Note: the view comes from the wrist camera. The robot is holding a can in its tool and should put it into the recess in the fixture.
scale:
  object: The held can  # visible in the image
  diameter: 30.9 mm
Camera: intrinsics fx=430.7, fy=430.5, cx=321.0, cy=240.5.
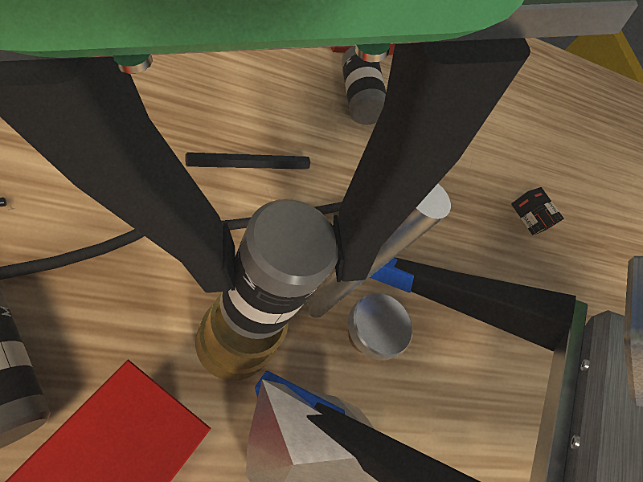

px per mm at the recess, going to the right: 2.1
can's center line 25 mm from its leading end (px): (269, 282)
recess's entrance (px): (250, 318)
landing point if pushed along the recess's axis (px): (247, 316)
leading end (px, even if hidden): (255, 305)
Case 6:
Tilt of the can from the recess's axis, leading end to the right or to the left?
right
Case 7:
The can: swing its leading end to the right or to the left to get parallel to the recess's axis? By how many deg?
2° left
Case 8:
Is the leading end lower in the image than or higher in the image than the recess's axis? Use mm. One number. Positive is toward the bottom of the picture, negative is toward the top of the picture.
-1.0
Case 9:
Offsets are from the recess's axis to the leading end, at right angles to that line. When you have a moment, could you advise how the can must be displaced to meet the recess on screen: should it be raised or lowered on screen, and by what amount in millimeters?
Lowered, 1.0 mm
